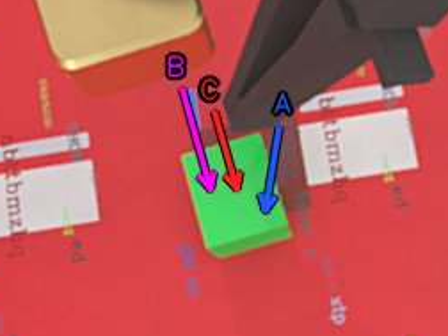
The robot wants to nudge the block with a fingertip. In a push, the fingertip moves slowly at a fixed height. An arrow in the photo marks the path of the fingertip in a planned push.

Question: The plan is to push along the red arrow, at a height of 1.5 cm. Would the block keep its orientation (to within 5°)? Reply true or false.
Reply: true
